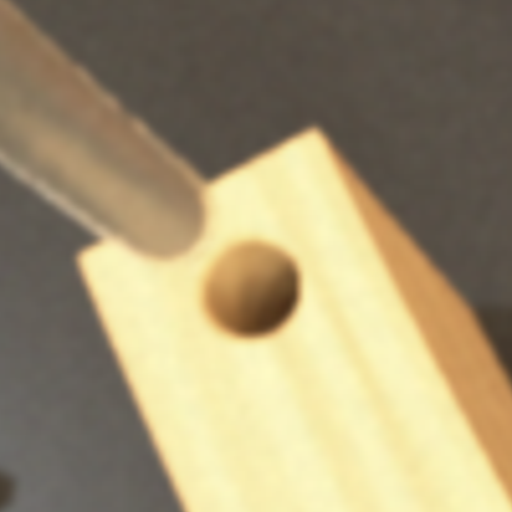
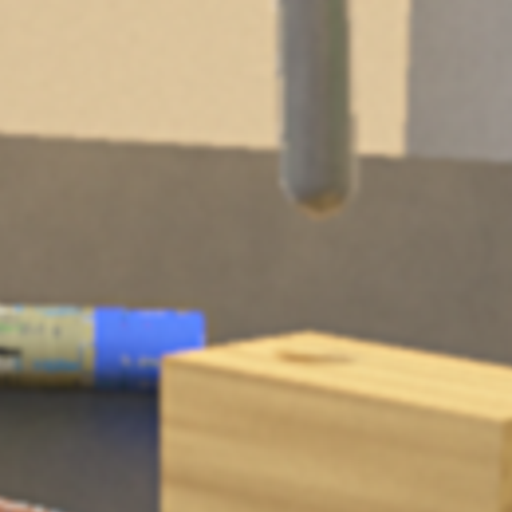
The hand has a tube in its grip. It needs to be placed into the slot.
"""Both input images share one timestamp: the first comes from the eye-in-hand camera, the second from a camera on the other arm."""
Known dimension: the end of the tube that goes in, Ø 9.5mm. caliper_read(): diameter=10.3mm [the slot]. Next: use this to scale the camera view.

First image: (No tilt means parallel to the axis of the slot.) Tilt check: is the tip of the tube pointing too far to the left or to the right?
right
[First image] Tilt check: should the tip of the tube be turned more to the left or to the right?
left
